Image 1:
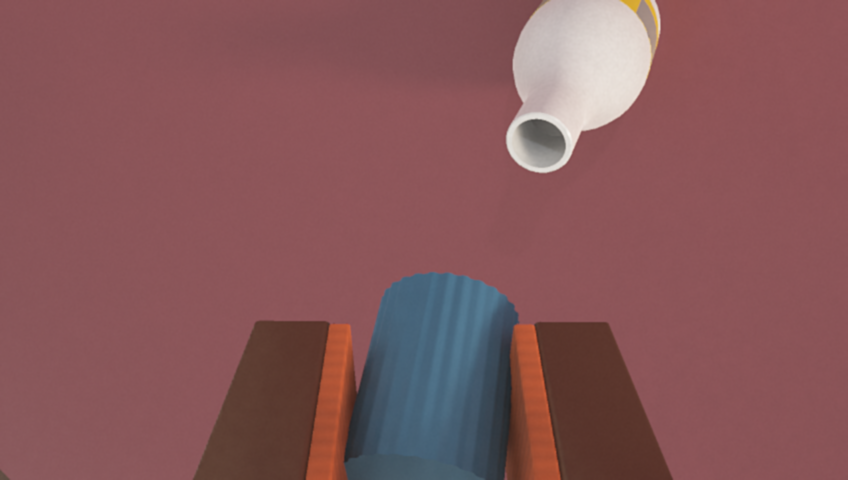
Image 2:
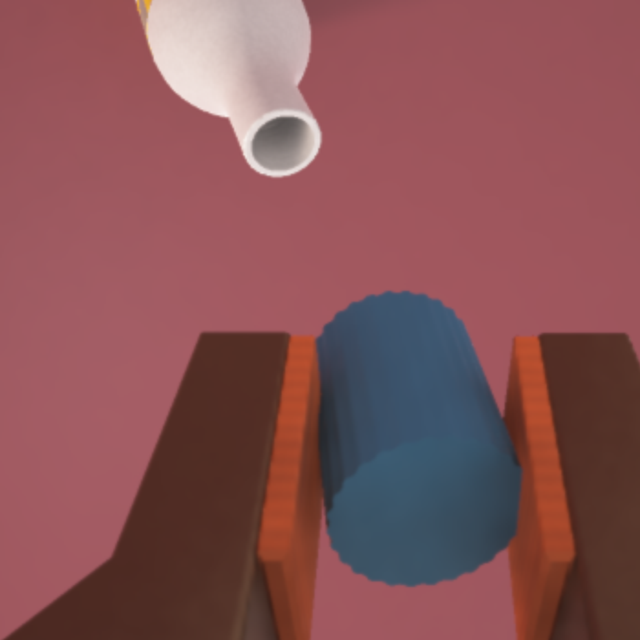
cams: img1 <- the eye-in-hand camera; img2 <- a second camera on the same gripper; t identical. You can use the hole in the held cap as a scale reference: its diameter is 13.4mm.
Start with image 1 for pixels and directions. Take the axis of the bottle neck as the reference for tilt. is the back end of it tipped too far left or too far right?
right
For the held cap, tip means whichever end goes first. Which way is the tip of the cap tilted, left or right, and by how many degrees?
Left, 15 degrees
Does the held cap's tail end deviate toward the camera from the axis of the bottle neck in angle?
No
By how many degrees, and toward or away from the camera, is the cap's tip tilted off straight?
9 degrees, toward the camera.
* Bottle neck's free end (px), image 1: (538, 143)
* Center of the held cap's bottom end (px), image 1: (449, 314)
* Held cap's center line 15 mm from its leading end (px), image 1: (429, 427)
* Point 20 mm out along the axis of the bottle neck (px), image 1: (506, 206)
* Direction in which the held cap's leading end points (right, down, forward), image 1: [0.17, -0.76, 0.62]
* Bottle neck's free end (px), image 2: (283, 144)
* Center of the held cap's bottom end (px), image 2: (391, 359)
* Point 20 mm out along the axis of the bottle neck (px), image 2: (322, 226)
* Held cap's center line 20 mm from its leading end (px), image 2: (426, 500)
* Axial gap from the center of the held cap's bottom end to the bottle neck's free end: 44 mm
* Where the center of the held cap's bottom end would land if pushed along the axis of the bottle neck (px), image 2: (285, 141)
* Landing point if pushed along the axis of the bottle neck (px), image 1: (536, 145)
